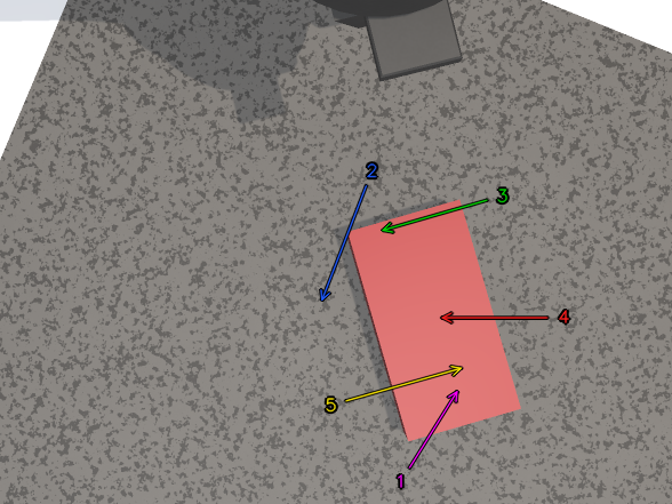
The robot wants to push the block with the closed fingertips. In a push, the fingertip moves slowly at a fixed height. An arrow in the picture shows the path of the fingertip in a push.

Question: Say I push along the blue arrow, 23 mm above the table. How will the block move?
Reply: It slides, and turns counterclockwise by about 35° (seen from above).
